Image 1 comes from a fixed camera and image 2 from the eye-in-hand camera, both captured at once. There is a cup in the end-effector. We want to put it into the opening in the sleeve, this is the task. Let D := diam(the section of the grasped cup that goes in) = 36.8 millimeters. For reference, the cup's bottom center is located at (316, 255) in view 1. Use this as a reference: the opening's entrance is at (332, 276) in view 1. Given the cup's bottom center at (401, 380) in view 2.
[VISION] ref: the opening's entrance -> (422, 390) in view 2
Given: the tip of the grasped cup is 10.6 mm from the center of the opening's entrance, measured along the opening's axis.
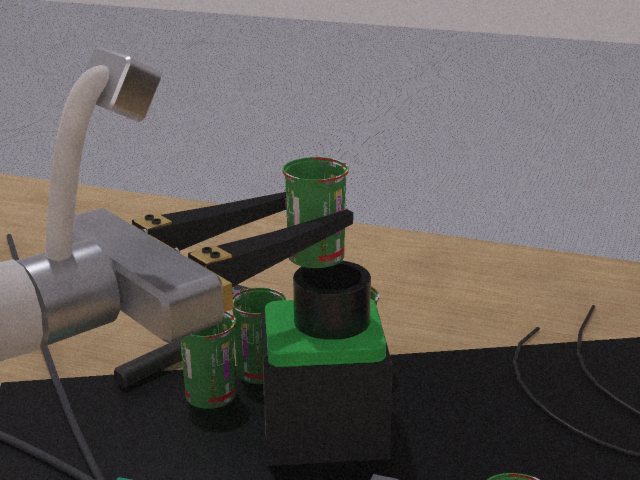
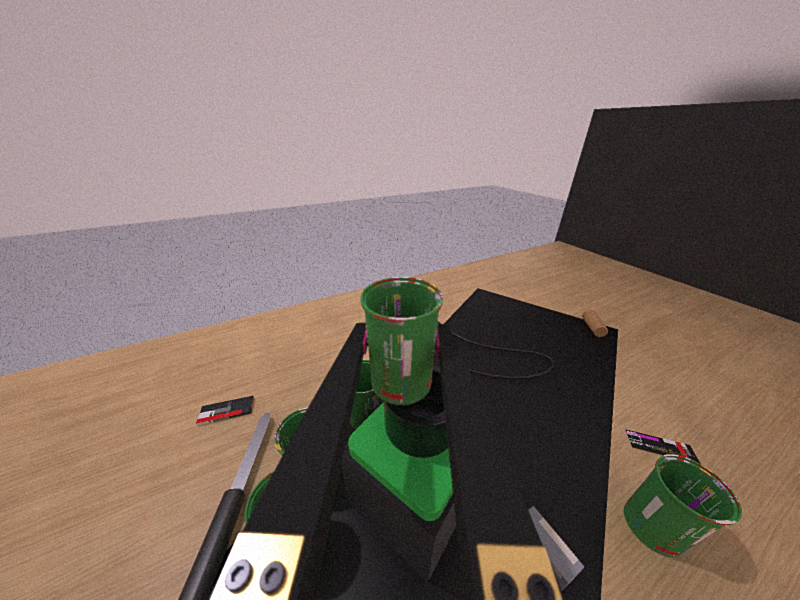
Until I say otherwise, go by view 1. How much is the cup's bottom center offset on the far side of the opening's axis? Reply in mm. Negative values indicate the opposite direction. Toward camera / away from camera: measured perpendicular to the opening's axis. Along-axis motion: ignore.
9.1

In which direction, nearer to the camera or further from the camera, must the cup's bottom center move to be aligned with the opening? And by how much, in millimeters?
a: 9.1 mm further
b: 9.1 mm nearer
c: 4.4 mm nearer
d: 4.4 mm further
b
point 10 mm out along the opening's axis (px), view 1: (331, 262)
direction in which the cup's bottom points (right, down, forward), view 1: [0.01, 0.91, 0.42]
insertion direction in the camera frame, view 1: [0.01, 0.91, 0.42]
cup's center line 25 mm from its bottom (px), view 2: (401, 349)
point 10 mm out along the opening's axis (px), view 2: (423, 379)
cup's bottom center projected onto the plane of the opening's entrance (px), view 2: (401, 391)
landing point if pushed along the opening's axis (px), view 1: (316, 270)
